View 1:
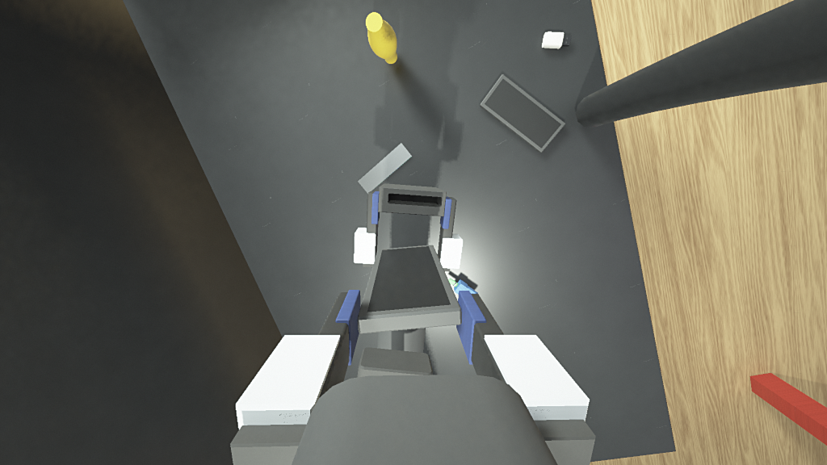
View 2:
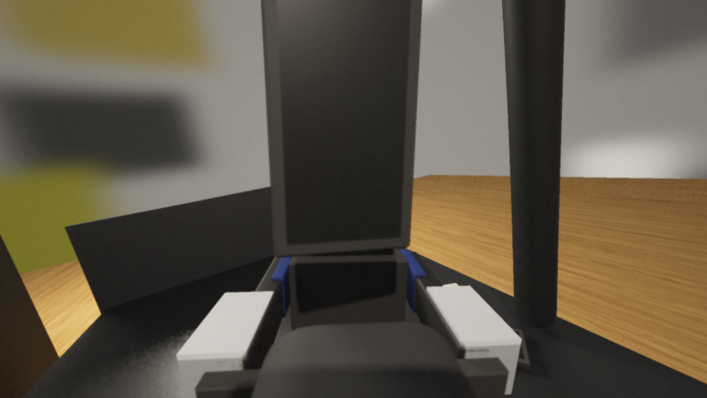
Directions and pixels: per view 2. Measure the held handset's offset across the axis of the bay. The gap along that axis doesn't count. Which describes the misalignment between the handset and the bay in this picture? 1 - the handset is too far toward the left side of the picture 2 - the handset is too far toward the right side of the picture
1
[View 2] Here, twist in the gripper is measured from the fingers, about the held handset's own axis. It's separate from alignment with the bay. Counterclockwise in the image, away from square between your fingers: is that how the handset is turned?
Yes
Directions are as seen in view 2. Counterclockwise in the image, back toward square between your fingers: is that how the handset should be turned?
No
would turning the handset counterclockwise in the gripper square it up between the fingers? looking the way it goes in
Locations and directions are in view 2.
no
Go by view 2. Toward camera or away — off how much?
47.5 mm toward the camera.
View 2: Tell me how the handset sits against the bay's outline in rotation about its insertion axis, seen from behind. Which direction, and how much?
Counterclockwise, 8.6 degrees
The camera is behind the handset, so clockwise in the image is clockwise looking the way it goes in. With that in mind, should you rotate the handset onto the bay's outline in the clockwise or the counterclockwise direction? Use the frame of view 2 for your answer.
Rotate it in the clockwise direction.
